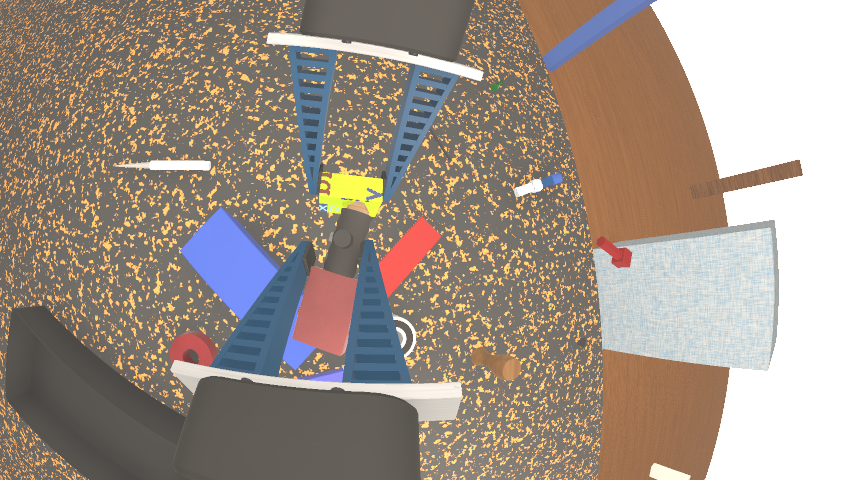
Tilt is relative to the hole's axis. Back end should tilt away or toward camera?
toward

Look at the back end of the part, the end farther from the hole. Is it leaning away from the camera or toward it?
Away

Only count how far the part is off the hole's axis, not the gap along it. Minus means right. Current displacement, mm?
-4 mm

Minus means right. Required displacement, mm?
4 mm

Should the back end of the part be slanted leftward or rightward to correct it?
It should be slanted rightward.

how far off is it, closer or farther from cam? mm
closer, 13 mm

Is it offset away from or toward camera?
Toward
